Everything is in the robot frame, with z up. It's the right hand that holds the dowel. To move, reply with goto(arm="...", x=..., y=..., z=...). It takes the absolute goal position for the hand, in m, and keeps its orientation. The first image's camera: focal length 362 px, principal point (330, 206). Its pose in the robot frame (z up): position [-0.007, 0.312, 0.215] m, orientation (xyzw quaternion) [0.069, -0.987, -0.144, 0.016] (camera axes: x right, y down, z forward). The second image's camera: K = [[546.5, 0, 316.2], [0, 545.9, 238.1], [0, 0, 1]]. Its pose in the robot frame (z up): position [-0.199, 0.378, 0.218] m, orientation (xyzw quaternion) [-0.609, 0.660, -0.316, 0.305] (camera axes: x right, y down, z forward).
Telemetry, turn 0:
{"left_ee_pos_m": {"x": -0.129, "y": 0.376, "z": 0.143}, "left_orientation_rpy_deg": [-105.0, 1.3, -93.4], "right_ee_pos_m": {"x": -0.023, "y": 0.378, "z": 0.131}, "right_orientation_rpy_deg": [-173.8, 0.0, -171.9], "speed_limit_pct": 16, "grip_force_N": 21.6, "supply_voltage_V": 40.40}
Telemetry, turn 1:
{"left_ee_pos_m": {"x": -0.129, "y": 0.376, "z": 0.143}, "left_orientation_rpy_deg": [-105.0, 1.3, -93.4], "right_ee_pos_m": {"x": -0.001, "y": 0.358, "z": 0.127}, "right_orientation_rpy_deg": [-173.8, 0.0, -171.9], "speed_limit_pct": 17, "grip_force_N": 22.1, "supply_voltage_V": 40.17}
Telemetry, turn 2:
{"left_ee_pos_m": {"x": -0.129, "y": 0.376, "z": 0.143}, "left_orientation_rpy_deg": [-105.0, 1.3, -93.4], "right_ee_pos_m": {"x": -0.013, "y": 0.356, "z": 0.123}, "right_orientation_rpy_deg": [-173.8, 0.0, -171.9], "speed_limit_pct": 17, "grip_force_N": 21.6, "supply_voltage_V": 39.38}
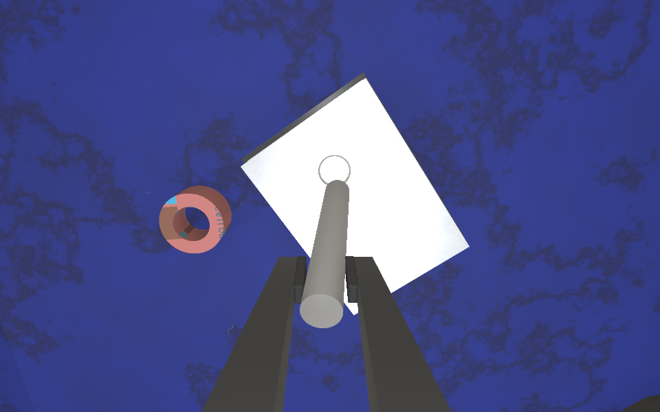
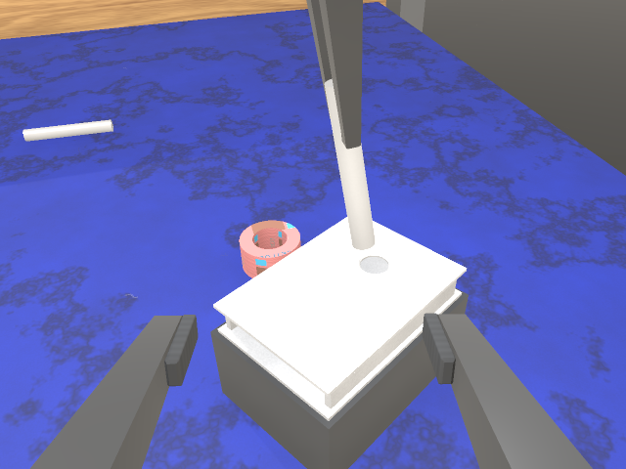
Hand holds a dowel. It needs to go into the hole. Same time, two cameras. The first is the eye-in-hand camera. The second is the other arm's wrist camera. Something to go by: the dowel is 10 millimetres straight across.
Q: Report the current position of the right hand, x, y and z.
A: {"x": -0.013, "y": 0.356, "z": 0.123}
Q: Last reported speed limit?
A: 17%
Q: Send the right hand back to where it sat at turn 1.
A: goto(arm="right", x=-0.001, y=0.358, z=0.127)
